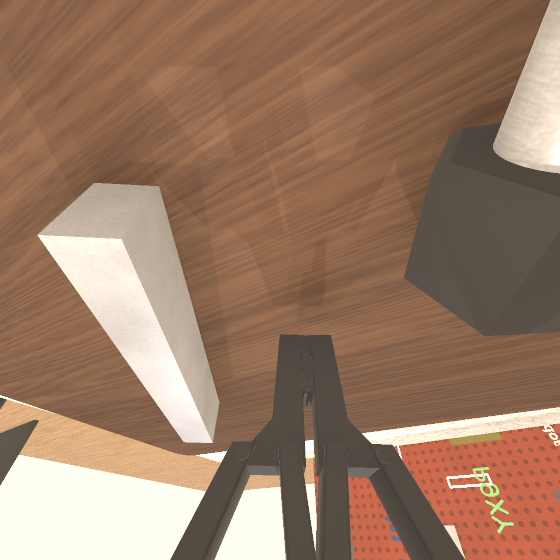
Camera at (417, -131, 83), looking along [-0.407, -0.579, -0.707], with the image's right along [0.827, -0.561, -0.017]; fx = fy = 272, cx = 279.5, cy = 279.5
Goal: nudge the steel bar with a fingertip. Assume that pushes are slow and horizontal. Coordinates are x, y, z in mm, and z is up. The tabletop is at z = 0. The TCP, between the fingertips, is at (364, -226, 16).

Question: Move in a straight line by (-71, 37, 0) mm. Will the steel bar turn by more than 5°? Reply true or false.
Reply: true

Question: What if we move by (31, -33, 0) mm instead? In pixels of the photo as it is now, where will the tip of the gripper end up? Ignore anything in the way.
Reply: (394, 356)
